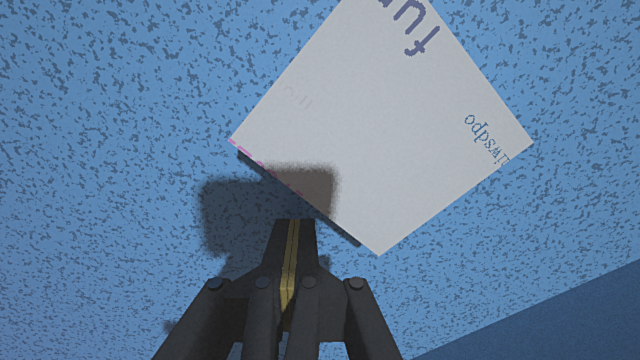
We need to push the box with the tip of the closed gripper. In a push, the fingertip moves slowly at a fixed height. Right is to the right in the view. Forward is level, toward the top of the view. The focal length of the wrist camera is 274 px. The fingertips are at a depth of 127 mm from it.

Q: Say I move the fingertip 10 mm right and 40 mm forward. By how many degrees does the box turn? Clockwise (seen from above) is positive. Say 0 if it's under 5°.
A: 8

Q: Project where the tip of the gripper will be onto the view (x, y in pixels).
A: (316, 160)

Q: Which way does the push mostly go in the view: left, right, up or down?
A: up

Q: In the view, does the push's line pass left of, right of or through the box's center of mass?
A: Left of it

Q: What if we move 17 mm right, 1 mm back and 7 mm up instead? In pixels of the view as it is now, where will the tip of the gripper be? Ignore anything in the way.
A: (334, 251)
